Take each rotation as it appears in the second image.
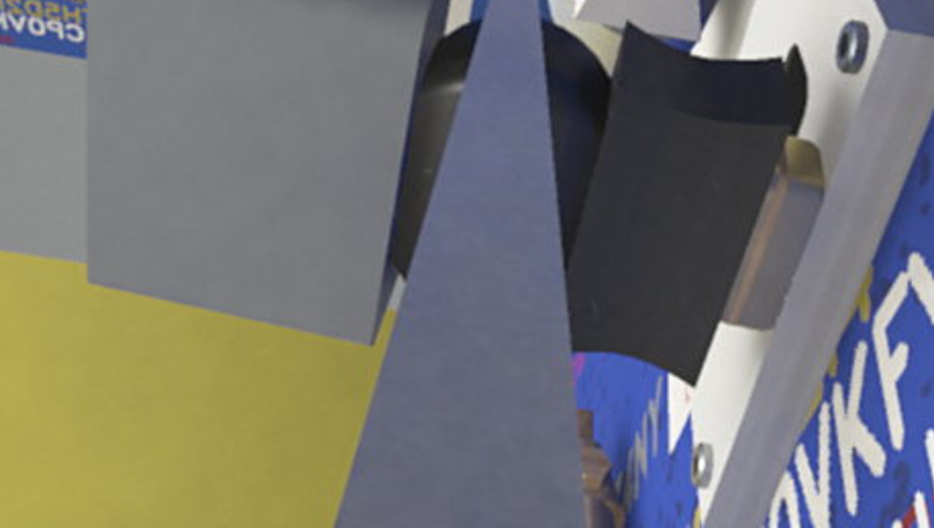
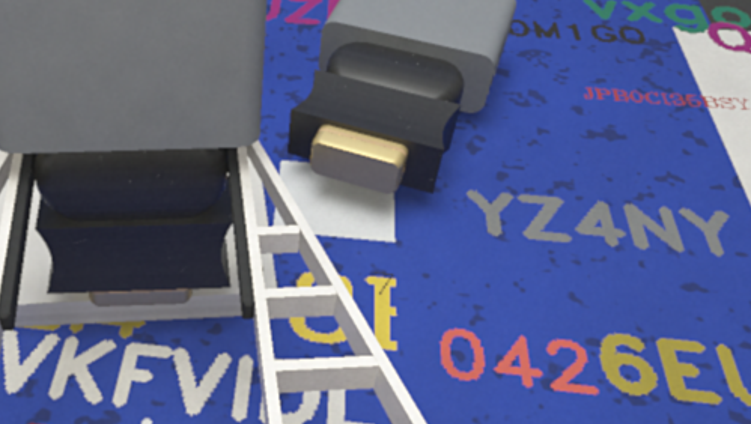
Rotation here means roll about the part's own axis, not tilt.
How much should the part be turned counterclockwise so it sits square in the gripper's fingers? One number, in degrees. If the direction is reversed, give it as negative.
0
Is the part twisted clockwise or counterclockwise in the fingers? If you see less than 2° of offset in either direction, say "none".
none
